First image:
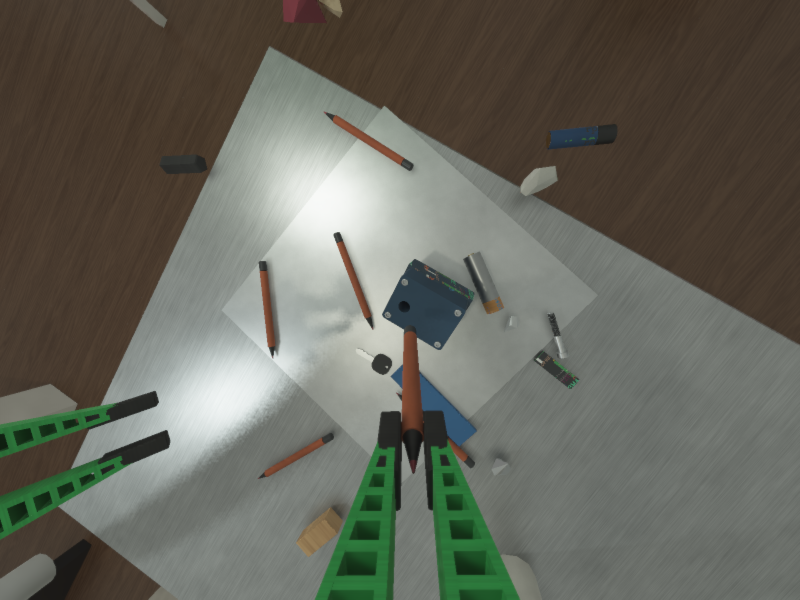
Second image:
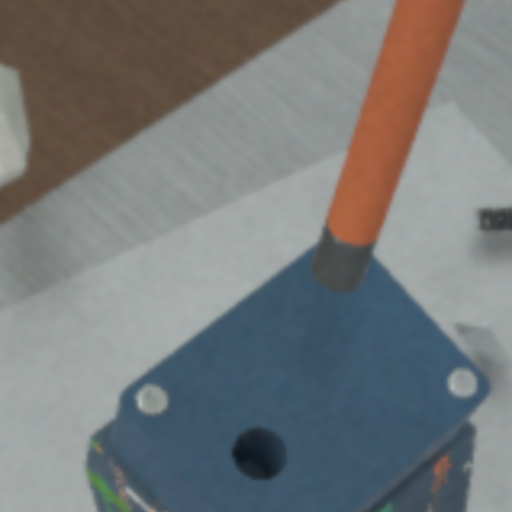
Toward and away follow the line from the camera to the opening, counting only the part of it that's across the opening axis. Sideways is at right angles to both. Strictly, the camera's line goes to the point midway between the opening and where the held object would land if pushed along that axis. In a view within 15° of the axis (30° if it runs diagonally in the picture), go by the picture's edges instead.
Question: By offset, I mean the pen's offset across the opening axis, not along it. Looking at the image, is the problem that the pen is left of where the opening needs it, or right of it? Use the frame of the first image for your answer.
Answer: It's right of it.

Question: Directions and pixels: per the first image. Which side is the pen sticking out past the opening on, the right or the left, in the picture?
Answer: right

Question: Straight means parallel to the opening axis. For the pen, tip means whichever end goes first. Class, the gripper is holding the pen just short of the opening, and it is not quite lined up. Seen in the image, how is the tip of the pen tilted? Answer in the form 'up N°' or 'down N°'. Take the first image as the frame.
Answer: down 4°

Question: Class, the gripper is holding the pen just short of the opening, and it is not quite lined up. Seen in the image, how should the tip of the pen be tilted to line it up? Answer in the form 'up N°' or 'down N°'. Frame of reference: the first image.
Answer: up 4°

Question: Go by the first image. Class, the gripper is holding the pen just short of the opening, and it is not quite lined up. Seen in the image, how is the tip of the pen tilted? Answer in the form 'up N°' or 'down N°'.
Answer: down 4°

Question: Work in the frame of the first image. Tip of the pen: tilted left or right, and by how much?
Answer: Left by 16°

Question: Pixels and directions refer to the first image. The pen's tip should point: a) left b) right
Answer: b

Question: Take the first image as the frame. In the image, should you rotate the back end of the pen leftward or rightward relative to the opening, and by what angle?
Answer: Leftward, 16°
